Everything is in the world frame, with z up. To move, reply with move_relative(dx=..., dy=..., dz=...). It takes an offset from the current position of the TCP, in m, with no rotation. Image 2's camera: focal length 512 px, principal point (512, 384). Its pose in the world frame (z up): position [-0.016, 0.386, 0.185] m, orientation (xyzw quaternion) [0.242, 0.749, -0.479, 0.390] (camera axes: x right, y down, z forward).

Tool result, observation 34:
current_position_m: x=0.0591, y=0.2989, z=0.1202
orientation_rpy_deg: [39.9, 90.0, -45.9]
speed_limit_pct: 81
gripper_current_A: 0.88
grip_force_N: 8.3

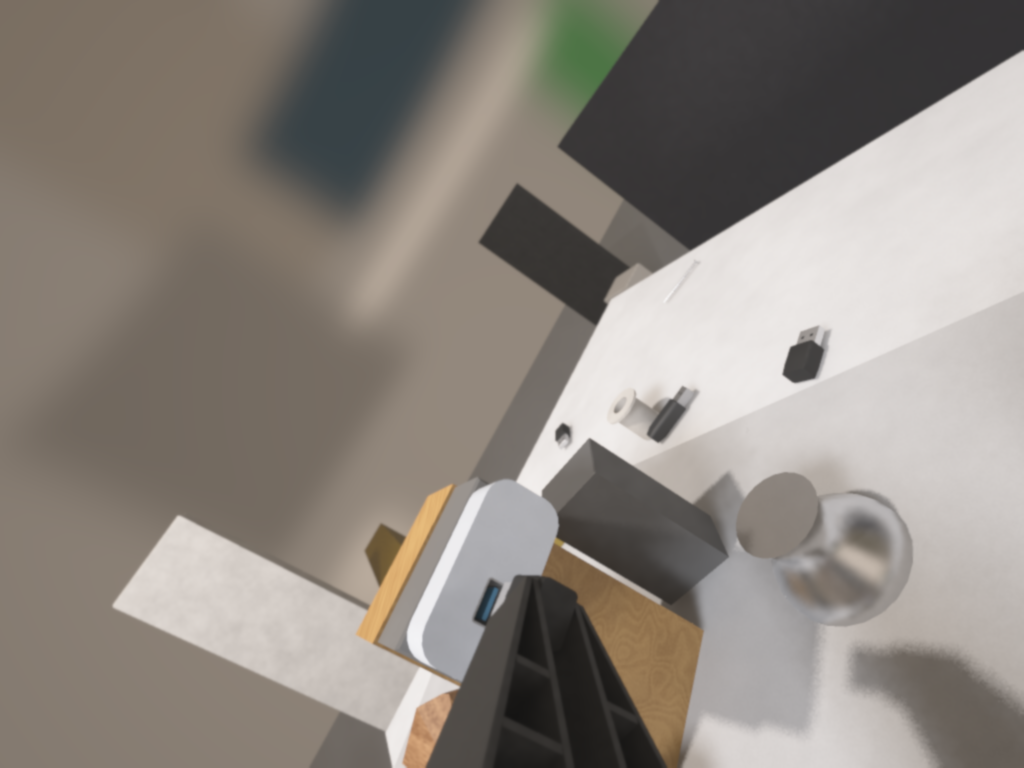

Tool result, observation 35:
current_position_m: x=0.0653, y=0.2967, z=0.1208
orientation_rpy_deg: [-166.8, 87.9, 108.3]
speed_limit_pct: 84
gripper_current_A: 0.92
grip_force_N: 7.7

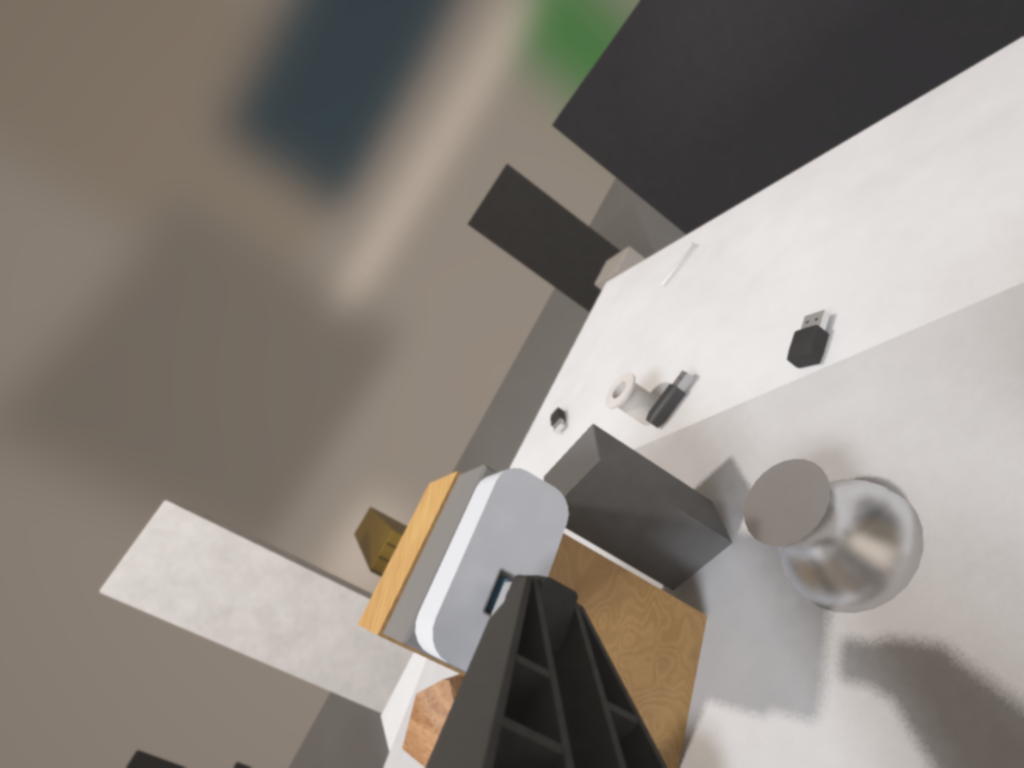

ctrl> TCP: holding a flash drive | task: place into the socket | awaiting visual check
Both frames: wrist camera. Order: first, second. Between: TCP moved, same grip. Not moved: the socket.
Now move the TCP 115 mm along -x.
move_relative(dx=-0.1150, dy=0.0000, dz=0.0000)
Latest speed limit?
84%
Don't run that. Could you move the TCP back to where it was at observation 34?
move_relative(dx=-0.0062, dy=0.0022, dz=-0.0006)
